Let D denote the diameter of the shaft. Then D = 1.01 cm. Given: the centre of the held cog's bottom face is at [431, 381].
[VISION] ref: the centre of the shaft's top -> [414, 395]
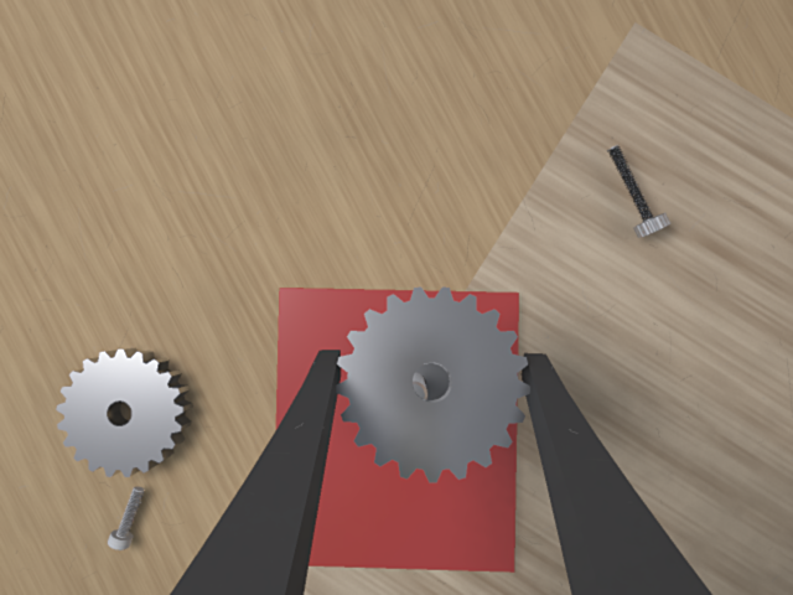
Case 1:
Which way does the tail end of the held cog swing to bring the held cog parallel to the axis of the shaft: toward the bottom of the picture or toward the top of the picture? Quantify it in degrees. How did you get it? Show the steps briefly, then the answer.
Leading end at [431, 381]
10 mm back along its center line: [432, 382]
If it were straight, that would be at [432, 386]
The difference has a component of 3.7 px toward the top of the picture
At about 3.49 px/mm, that's 3.7 / 3.49 = 1.1 mm
Its tail end leans asin(1.1 / 10) = 6° that way, so its leading end points toward the bottom of the picture
Answer: down, 6°
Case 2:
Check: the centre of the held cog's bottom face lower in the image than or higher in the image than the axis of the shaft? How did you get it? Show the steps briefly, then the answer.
Leading end at [431, 381], shaft at [414, 395]
Gap along the axis ≈ 40.3 mm
Pushed straight on, it lands at [426, 368]
Its miss has a component of 26.7 px toward the top of the picture
Scale that way ≈ 2.68 px/mm
Offset = 26.7 / 2.68 = 10.0 mm
Answer: higher
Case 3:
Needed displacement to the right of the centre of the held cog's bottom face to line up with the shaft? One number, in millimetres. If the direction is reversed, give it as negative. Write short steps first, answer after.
Leading end at [431, 381], shaft at [414, 395]
Gap along the axis ≈ 40.3 mm
Pushed straight on, it lands at [426, 368]
Its miss has a component of 12.7 px to the right
Scale that way ≈ 2.67 px/mm
Offset = 12.7 / 2.67 = 4.8 mm
Answer: -4.8
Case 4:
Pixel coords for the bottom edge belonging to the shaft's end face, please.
[414, 405]
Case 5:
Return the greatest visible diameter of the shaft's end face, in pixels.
21 px
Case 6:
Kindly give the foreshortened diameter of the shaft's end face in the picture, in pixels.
21 px
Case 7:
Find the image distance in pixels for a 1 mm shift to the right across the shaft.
2.7
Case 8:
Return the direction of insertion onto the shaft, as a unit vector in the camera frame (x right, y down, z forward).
[0.02, 0.02, 1.00]
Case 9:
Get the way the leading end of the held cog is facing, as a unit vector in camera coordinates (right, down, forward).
[0.03, 0.13, 0.99]
